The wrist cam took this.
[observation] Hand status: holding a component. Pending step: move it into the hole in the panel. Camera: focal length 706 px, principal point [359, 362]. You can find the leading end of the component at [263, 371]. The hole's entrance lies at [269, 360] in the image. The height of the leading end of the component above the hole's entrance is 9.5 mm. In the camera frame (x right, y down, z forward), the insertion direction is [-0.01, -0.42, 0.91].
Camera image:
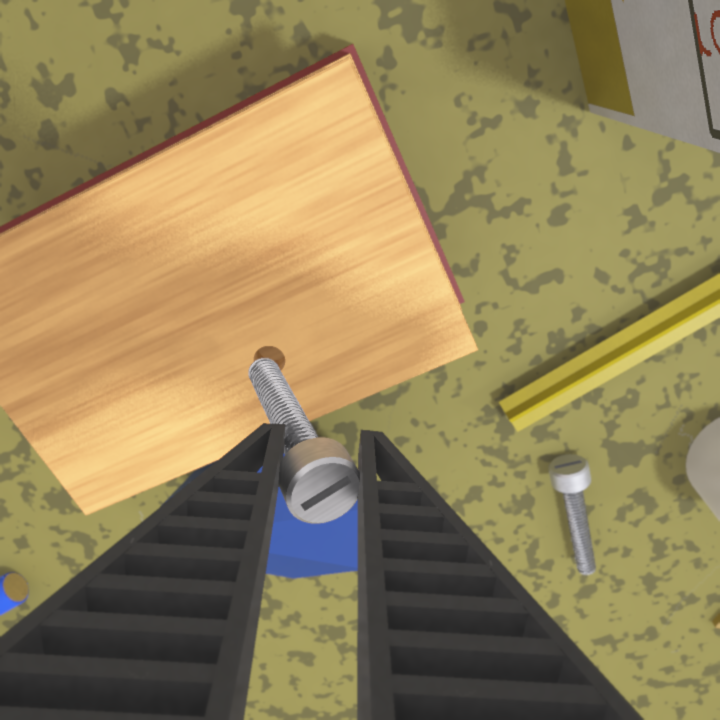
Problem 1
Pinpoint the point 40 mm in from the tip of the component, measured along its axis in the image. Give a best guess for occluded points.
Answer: [325, 493]
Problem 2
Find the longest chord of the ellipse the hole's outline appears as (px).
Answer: 32 px
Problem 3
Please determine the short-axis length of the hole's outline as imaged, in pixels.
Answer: 29 px
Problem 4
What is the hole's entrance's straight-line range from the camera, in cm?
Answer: 14.5 cm
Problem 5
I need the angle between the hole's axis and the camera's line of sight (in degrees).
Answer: 25.3°
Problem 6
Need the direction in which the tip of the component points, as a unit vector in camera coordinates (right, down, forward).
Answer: [-0.34, -0.42, 0.84]
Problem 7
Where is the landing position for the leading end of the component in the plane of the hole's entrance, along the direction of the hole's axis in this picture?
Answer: [268, 351]
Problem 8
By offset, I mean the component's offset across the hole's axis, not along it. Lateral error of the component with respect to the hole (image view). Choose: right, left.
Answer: Left
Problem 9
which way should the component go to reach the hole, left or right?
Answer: right
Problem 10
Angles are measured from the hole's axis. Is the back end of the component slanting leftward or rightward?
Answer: It slants rightward.
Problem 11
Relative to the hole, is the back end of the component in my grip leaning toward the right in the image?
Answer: Yes
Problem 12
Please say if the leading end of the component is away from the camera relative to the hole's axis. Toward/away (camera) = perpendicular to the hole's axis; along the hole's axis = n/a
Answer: no
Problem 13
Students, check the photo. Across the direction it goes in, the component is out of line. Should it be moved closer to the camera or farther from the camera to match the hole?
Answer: Farther
